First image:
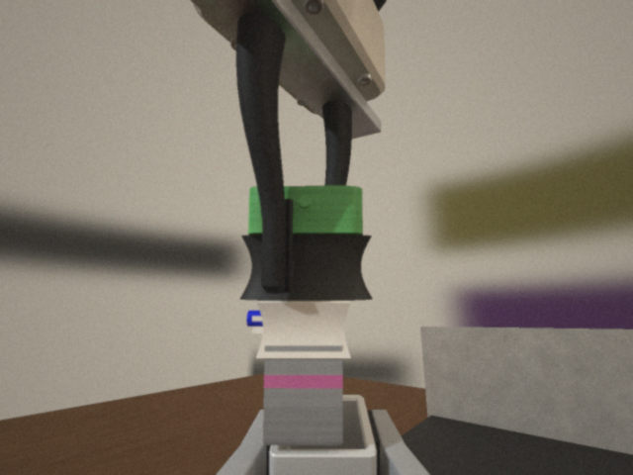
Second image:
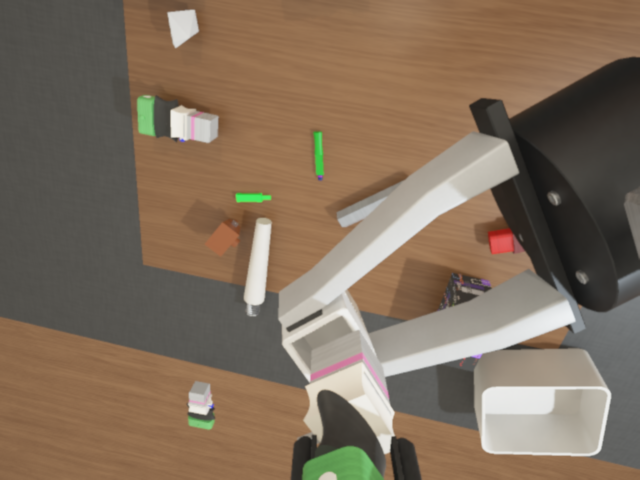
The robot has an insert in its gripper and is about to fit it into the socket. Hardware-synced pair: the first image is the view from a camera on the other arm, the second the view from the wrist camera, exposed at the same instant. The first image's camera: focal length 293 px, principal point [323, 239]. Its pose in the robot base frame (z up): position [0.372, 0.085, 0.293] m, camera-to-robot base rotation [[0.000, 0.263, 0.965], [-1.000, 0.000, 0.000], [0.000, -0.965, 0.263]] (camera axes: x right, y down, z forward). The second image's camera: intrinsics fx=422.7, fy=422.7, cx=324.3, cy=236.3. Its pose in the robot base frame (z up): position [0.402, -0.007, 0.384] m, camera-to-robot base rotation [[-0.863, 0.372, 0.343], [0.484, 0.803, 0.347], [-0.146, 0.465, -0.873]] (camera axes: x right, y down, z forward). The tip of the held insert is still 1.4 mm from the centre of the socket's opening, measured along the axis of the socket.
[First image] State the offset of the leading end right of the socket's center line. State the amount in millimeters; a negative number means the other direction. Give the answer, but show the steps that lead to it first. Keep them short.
Leading end at [305, 425], socket at [323, 420]
Gap along the axis ≈ 1.4 mm
Pushed straight in, it lands at [305, 430]
Its miss has a component of 17.6 px left
Scale that way ≈ 3.41 px/mm
Offset = 17.6 / 3.41 = 5.2 mm
So: -5.2
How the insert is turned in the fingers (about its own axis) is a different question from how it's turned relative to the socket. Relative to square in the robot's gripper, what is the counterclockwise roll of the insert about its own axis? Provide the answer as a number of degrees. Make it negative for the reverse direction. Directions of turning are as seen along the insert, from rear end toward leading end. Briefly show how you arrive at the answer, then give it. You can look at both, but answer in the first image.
Across its leading end, its midline runs from [271, 425] to [338, 425]
Square in the fingers, that would run from [278, 417] to [335, 434]
So it's rolled about 30° counterclockwise
So: +30
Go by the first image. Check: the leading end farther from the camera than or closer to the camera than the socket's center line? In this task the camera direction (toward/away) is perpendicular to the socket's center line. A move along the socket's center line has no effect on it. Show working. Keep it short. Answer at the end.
The first image: leading end at [305, 425], socket at [323, 420]
The second image: leading end at [347, 357], socket at [330, 351]
Let g be the gap along the axis, d the offset away from the first image's camera, and s the offset to the right in the first image
s ≈ -5.2 mm
In the first image it looks -1.3 mm out along the axis: 0.83 g + 0.55 d + 0.02 s = -1.3
In the second image it looks 5.8 mm across the axis (right is positive): -0.94 d - 0.35 s = 5.8
Solving: g = 1.4 mm, d = -4.2 mm
So: closer
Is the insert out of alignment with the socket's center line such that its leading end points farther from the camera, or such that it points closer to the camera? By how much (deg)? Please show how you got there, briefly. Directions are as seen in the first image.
If it were straight, the insert would be seen about 56° from end-on
It's seen about 64° from end-on
Its rear end leans 64 - 56 = 8° farther from the camera, so its leading end points closer to the camera
So: closer, 8 degrees
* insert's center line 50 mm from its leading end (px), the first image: [306, 250]
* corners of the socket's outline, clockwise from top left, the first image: [290, 398], [355, 398], [365, 447], [280, 447]
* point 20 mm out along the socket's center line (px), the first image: [323, 354]
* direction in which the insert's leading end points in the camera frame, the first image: [0.00, 0.99, -0.10]
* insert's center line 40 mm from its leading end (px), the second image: [353, 446]
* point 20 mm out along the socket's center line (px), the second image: [338, 386]
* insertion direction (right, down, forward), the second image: [-0.11, -0.33, 0.94]
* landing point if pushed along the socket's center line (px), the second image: [347, 355]
